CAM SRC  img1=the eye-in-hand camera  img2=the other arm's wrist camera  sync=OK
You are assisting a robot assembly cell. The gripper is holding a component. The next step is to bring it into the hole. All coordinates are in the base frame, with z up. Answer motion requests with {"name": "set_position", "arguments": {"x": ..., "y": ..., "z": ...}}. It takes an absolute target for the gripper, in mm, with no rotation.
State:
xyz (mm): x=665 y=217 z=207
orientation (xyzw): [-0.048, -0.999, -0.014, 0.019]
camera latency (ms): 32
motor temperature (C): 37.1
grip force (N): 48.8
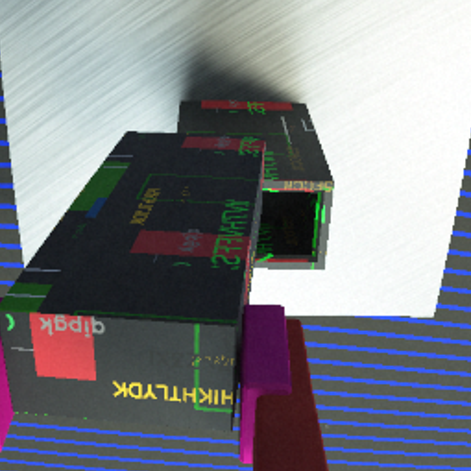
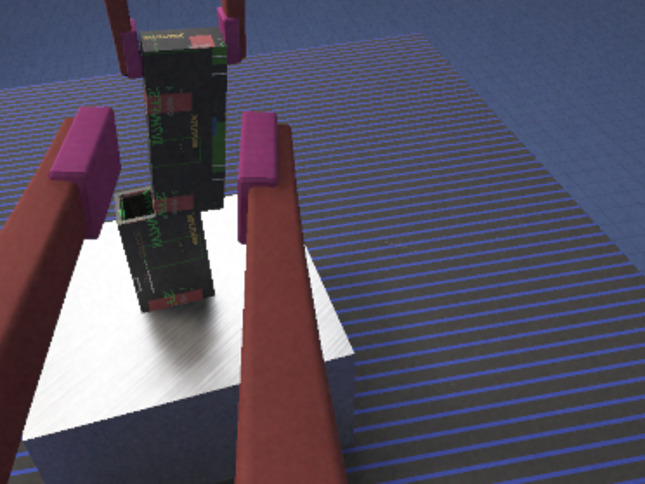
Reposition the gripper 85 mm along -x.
{"name": "set_position", "arguments": {"x": 580, "y": 217, "z": 207}}
